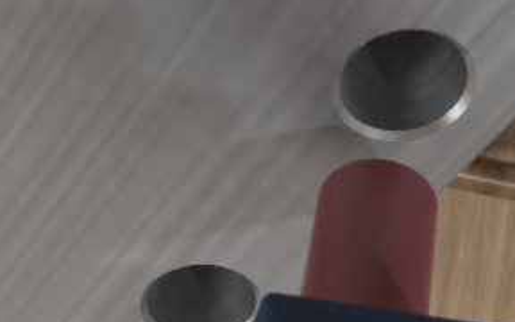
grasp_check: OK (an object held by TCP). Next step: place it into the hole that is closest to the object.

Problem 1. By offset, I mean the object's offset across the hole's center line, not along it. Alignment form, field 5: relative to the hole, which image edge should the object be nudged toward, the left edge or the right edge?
Right edge
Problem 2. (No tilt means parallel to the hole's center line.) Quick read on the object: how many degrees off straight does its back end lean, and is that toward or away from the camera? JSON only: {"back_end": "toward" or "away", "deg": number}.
{"back_end": "toward", "deg": 6}
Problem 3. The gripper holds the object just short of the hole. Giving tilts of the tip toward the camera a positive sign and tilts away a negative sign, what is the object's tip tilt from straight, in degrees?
-6°
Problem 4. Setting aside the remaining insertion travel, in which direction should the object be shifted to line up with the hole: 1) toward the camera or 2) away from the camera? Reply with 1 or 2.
1
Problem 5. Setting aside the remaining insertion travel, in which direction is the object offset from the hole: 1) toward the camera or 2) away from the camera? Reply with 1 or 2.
2
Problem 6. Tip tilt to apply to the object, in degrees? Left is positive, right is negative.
+10°
